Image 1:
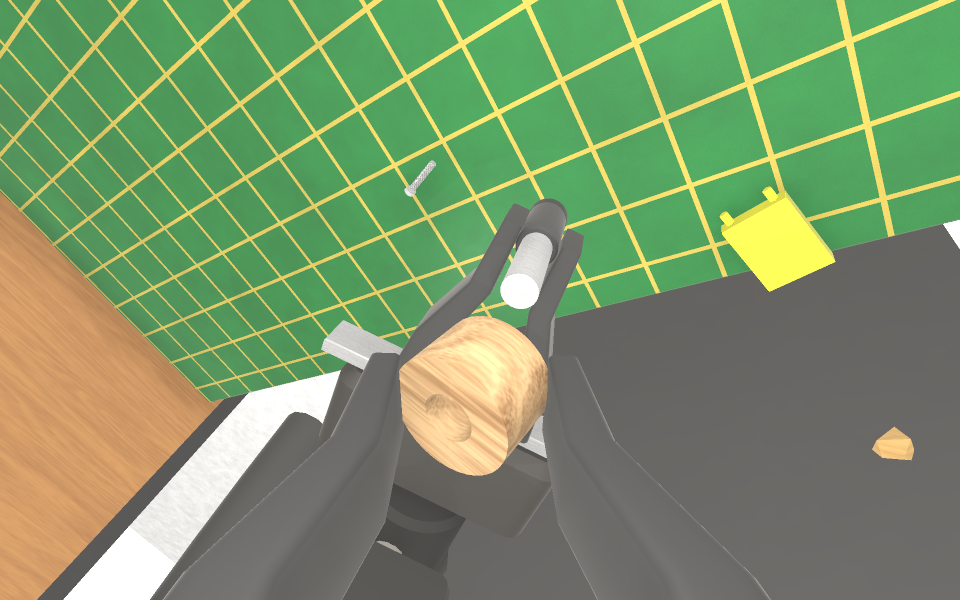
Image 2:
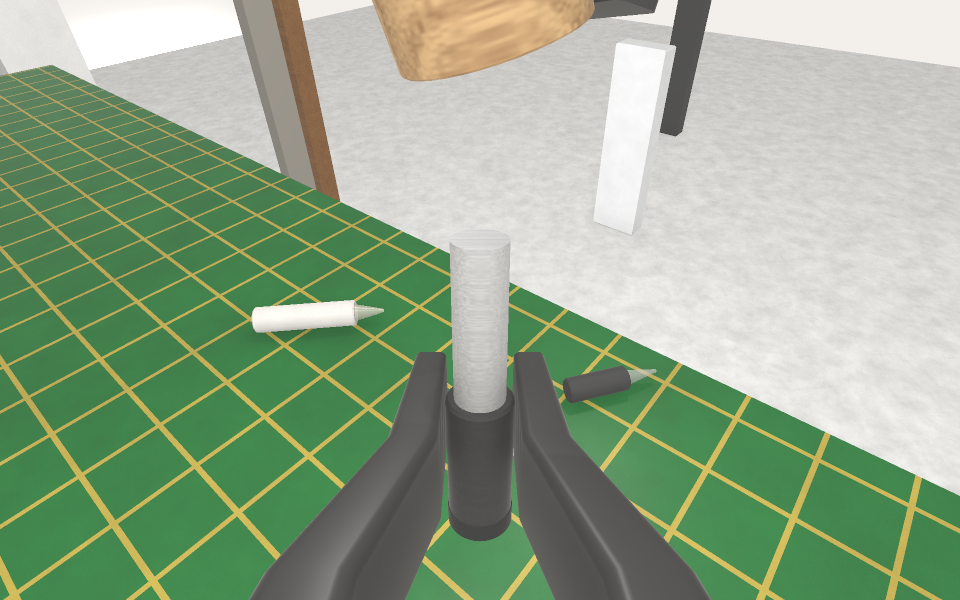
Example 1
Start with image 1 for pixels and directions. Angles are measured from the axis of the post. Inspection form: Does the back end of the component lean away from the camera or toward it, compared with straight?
The back end leans 8.0° away from the camera.

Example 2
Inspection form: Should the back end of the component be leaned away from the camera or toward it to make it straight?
The back end should be leaned 8.0° toward the camera.

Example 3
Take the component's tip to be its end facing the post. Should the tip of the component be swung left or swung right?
It should be swung left.

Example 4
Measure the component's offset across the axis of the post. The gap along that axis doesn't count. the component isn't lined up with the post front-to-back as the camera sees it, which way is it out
back, away from the camera

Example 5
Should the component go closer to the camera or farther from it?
Closer

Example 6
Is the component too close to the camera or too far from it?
Too far
